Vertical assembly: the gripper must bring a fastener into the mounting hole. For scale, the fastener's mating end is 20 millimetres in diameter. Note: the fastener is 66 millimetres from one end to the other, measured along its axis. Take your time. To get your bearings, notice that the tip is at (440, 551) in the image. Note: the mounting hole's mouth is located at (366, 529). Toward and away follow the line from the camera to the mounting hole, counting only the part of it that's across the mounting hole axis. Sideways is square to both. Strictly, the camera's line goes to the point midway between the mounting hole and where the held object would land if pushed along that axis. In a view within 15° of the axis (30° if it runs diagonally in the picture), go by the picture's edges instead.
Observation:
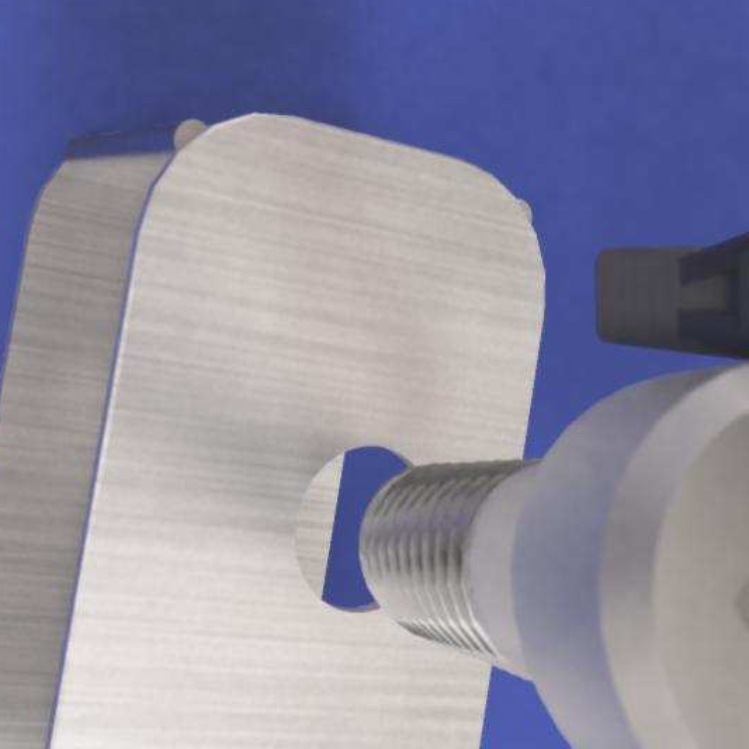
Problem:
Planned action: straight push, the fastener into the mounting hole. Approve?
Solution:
No. Tilt the fastener's rear end 5° toward the bottom of the picture and 23° further from the camera, pivoting on its tip. Shift the fastener 1.1 mm toward the bottom of the picture and 1.9 mm nearer to the camera. Then guide it straight in.
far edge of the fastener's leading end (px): (516, 581)
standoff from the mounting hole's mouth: 10.6 mm
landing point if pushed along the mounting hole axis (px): (381, 526)
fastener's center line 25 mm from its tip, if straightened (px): (626, 632)
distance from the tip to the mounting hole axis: 2.2 mm
